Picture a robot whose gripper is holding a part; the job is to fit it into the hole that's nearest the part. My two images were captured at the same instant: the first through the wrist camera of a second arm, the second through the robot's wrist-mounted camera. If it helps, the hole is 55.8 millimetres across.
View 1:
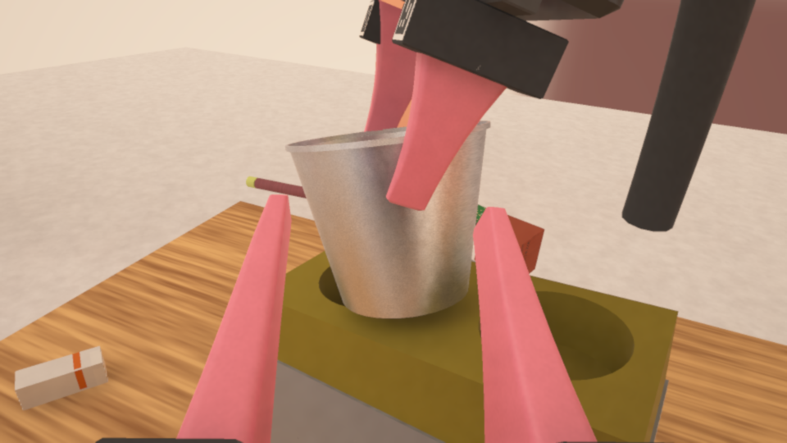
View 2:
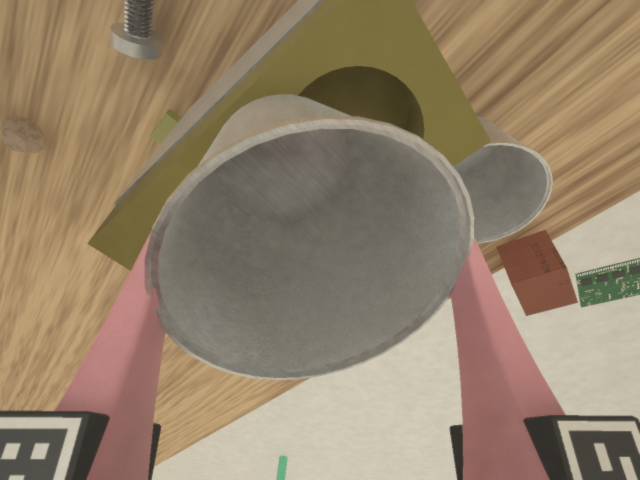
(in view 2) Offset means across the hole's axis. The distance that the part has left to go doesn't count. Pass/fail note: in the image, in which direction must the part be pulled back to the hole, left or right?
Right

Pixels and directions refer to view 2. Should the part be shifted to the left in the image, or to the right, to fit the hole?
It should be shifted to the right.

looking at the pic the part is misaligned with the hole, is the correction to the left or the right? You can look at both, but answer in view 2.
to the right

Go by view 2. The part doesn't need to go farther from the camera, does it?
No, it doesn't.

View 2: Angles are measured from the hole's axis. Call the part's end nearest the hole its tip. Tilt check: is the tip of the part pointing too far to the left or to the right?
left

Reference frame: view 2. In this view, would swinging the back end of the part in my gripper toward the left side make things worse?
No
